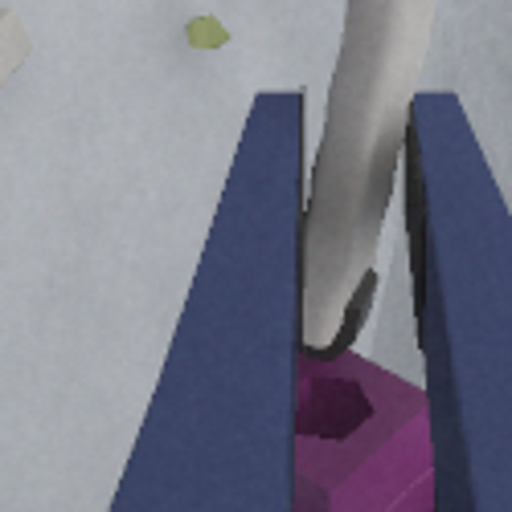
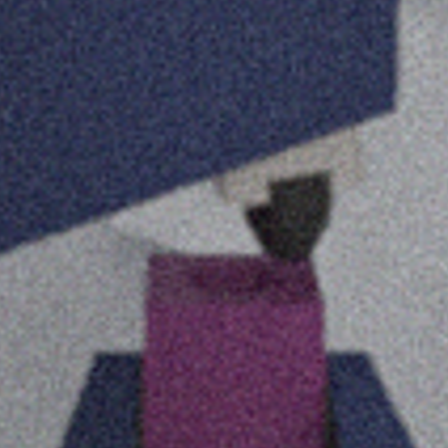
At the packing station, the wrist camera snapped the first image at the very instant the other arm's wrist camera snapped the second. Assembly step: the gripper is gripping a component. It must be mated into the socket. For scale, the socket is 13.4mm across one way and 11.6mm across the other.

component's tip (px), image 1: (317, 342)
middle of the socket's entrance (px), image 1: (325, 406)
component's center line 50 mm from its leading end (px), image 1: (382, 57)
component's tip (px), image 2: (289, 248)
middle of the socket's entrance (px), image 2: (232, 277)
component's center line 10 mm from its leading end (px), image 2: (289, 182)
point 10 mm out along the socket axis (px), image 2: (232, 202)
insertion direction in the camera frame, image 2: [0.00, 0.99, 0.14]
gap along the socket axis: 1.4 mm
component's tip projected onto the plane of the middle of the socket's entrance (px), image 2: (289, 258)
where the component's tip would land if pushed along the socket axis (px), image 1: (317, 351)

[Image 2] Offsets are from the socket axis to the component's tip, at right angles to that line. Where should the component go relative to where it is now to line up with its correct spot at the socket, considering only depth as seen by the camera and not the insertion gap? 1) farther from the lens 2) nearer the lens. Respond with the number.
2

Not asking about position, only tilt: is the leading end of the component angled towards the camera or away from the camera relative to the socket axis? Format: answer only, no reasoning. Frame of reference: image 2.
away

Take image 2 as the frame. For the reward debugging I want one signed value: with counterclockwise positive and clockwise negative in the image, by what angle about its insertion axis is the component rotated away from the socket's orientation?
18°

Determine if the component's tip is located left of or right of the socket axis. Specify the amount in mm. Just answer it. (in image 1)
left, 1.1 mm

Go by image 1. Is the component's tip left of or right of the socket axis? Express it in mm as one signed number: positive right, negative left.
-1.1
